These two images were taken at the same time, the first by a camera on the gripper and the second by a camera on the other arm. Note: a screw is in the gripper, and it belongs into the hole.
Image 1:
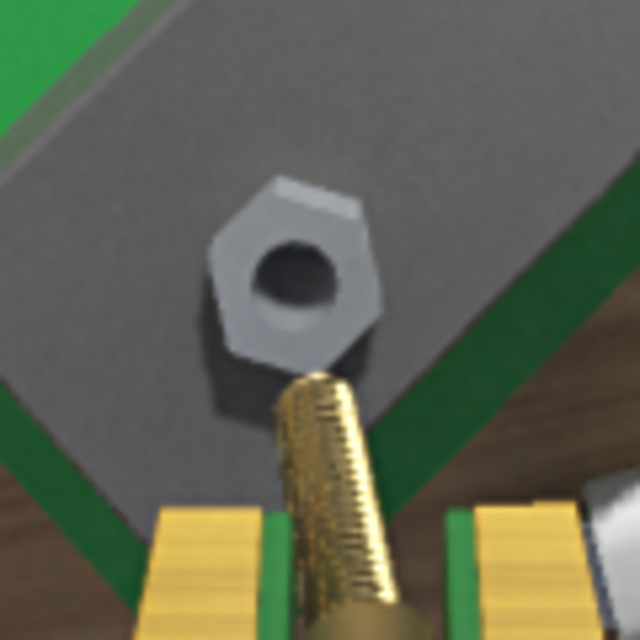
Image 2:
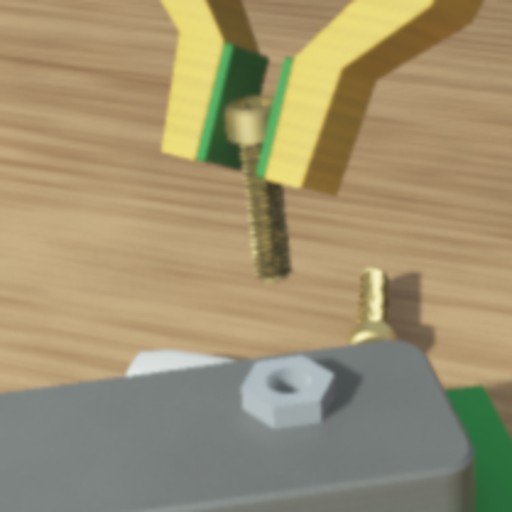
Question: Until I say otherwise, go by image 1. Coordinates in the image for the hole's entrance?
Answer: [294, 286]
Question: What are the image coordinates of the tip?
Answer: [314, 413]
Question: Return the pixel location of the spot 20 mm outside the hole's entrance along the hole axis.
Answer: [282, 419]
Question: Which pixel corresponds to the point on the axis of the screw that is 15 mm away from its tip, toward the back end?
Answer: [344, 579]
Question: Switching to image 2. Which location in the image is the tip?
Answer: [273, 275]
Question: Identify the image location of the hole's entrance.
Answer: [287, 380]
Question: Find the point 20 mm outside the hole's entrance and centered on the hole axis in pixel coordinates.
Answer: [281, 267]
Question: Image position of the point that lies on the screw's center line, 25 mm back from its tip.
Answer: [256, 116]
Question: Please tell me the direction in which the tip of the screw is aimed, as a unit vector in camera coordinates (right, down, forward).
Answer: [0.12, 0.98, 0.15]
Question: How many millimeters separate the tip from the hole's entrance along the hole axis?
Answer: 17.5 mm
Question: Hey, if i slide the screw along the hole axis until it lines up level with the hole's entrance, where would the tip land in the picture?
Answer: [279, 374]
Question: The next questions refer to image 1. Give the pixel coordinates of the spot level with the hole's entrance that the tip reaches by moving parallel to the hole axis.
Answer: [320, 296]
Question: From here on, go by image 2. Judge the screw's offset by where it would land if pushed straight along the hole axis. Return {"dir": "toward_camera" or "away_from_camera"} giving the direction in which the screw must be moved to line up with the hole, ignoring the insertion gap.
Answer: {"dir": "toward_camera"}
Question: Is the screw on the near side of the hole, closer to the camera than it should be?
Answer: No
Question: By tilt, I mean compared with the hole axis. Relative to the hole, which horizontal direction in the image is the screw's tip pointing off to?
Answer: Right
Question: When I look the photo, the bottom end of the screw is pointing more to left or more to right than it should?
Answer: right
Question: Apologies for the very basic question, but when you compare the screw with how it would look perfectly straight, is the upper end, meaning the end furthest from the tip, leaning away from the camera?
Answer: Yes
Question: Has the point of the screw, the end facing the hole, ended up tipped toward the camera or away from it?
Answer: Toward the camera
